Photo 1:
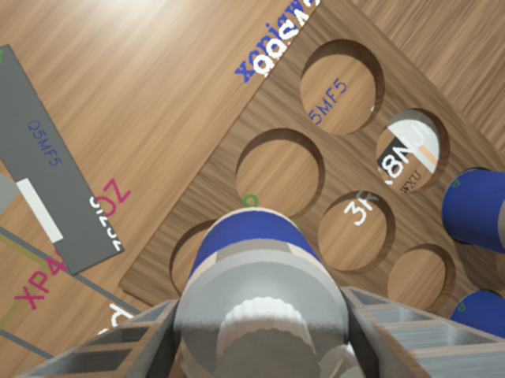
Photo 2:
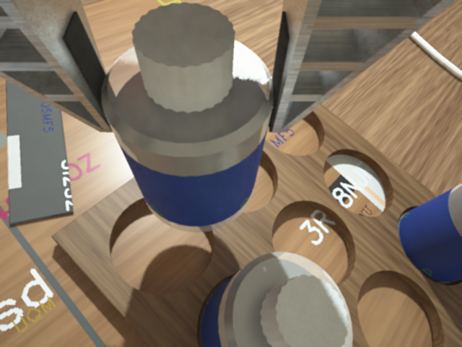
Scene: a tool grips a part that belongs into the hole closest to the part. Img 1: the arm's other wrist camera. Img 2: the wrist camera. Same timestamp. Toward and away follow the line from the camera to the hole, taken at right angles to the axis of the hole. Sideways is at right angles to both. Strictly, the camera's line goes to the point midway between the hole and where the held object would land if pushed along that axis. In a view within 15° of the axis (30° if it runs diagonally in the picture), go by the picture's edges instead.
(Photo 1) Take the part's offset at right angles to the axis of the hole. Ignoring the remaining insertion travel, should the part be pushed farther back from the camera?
Yes.
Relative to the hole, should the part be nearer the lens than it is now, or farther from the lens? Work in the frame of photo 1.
Farther
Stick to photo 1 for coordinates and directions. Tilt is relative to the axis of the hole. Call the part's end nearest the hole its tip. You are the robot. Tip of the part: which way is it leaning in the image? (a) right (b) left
a
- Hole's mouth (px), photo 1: (218, 265)
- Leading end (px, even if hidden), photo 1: (253, 259)
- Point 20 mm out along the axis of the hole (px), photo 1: (225, 283)
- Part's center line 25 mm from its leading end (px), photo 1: (257, 290)
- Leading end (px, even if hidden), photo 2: (199, 181)
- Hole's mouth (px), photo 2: (164, 239)
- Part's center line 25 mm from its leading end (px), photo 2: (195, 141)
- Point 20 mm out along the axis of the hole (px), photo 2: (167, 223)
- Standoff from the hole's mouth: 32.3 mm
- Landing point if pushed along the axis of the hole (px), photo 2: (188, 214)
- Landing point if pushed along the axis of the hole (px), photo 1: (236, 236)
